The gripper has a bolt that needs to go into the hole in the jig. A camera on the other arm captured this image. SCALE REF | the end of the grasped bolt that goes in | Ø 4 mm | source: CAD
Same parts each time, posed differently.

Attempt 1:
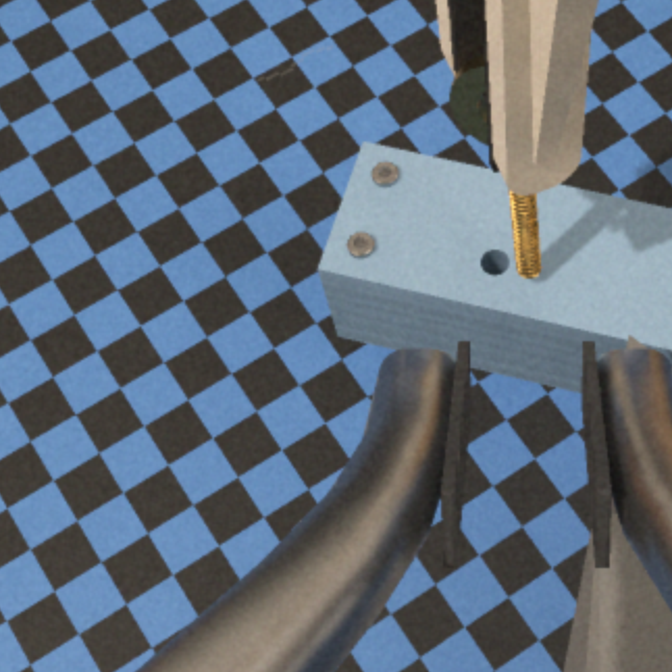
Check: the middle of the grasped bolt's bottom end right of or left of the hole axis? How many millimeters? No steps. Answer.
Right, 5.3 mm
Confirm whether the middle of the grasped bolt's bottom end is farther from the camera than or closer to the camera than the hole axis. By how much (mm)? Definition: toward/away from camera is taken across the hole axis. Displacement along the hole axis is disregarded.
Closer, 2.8 mm
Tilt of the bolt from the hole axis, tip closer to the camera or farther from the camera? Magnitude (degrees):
Closer, 6.6°
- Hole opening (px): [495, 262]
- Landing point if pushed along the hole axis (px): [528, 277]

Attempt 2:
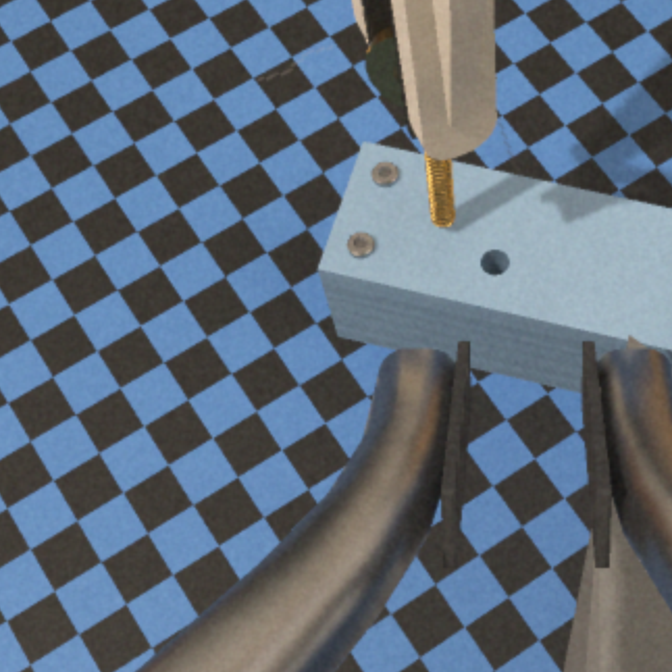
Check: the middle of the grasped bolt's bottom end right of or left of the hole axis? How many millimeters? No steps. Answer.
Left, 7.6 mm
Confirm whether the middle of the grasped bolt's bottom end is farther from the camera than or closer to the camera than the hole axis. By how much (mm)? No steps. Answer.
Farther, 7.0 mm
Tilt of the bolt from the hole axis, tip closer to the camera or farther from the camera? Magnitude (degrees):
Closer, 0.4°
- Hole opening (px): [495, 262]
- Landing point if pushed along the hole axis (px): [444, 227]

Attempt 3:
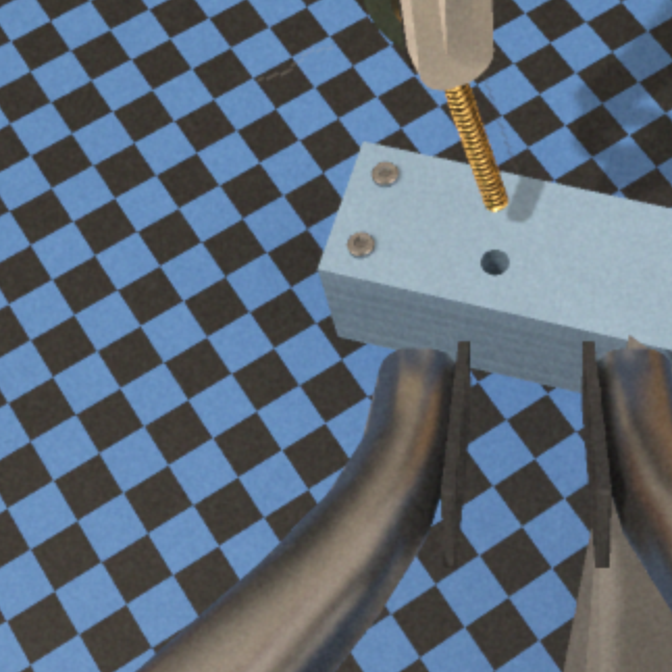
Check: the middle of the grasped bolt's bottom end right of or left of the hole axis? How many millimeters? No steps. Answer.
Right, 0.8 mm
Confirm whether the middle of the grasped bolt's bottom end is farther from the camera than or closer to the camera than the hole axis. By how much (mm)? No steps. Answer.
Farther, 6.5 mm
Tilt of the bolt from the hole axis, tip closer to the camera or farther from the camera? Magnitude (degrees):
Closer, 17.3°
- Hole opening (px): [495, 262]
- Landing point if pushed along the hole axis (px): [498, 226]

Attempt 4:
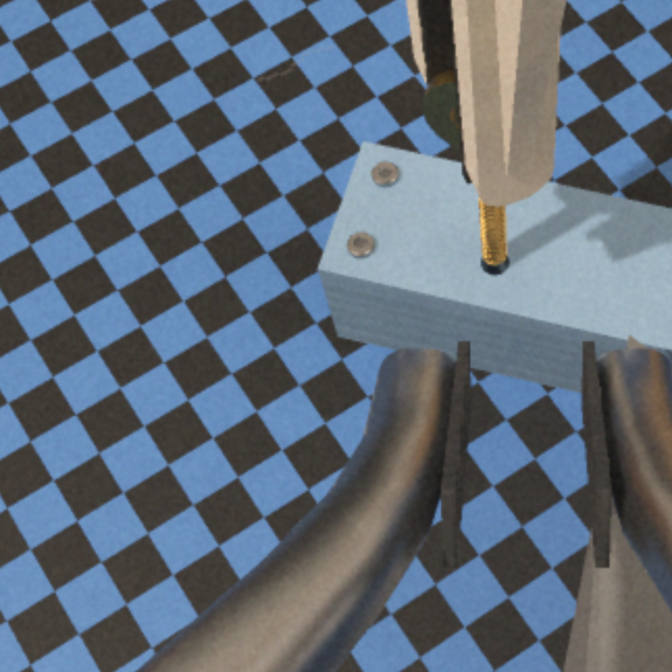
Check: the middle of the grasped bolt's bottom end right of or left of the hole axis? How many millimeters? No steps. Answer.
0.0 mm
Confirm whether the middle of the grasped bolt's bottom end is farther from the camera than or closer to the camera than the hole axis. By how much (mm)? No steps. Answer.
0.0 mm
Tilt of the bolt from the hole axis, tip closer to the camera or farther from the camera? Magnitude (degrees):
0.0°
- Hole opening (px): [495, 262]
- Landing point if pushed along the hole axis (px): [495, 262]
